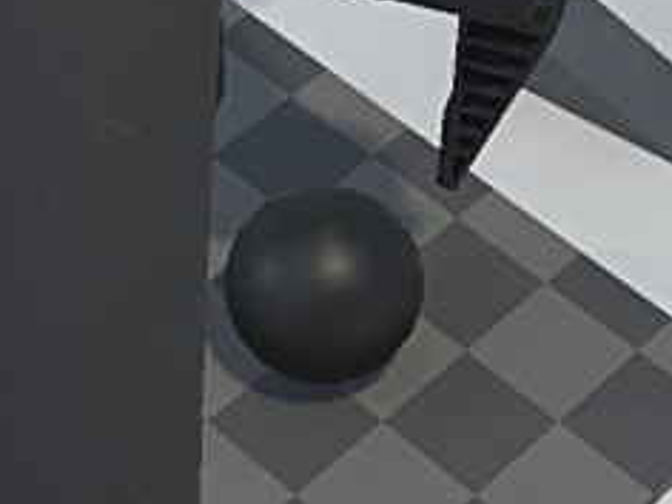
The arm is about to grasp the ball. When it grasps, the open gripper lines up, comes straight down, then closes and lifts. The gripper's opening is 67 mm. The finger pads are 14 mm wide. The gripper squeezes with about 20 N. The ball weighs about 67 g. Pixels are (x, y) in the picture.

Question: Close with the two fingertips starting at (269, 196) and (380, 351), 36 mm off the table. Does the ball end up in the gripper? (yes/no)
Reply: yes
